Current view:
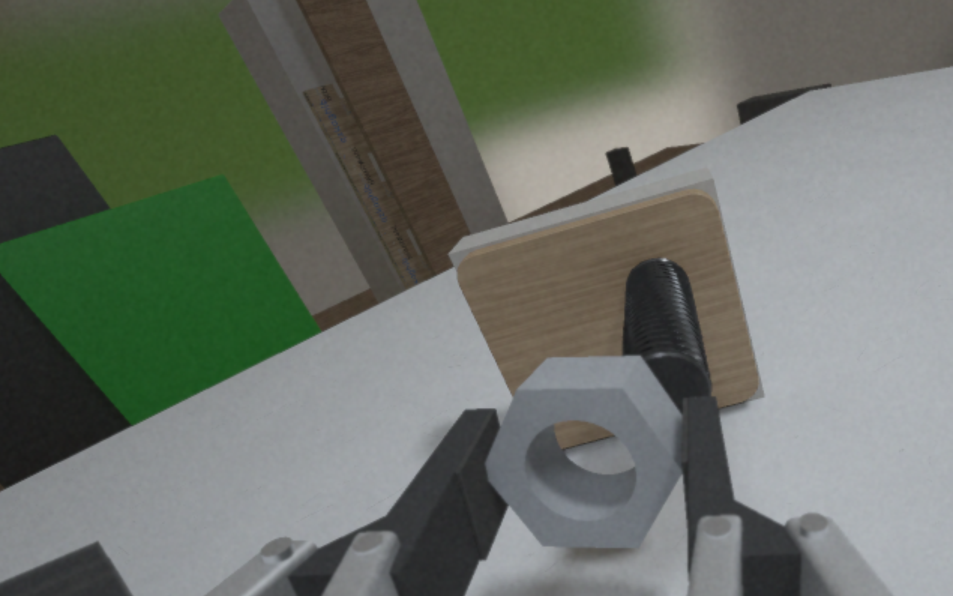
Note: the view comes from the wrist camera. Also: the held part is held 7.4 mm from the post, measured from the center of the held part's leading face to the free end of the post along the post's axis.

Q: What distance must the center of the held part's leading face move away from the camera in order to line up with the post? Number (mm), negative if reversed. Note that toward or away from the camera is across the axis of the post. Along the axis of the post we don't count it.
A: -6.1

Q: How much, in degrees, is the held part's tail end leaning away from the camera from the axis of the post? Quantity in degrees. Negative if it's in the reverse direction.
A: -8

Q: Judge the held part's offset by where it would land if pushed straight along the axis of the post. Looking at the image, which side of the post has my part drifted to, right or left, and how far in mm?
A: Left, 15.8 mm

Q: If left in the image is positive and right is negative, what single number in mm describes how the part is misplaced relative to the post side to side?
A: +15.8 mm

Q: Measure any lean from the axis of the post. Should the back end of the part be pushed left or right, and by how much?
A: Right, 11°
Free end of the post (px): (666, 394)
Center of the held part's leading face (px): (602, 430)
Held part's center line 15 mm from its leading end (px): (586, 460)
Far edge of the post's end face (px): (665, 429)
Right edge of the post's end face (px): (709, 394)
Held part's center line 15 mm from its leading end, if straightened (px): (599, 468)
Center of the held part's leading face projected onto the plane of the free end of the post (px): (604, 414)
